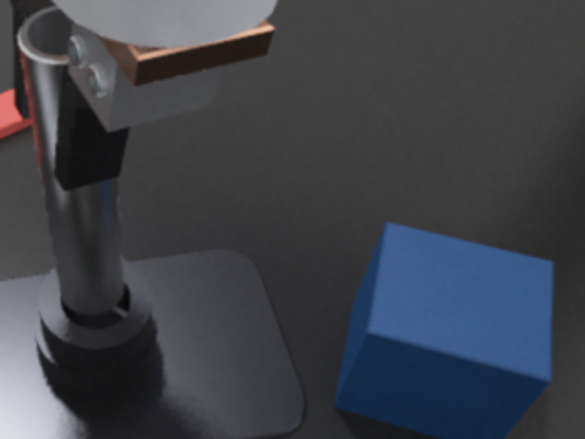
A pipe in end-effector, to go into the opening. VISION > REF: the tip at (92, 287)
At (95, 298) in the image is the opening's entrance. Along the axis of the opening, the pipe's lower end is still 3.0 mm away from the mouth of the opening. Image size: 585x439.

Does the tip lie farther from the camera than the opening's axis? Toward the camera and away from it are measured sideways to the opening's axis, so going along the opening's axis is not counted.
Yes
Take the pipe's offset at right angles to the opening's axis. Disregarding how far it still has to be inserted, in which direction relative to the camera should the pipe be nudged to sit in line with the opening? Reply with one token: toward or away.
toward
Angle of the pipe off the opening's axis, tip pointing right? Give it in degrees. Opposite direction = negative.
+3
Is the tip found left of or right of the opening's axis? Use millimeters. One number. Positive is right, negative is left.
-1
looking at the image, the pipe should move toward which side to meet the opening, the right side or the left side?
the right side
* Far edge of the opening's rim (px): (95, 269)
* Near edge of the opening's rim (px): (96, 329)
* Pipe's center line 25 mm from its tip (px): (85, 234)
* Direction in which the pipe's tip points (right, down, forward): [0.08, 0.62, 0.78]
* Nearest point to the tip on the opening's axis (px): (95, 292)
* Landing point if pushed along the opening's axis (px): (92, 293)
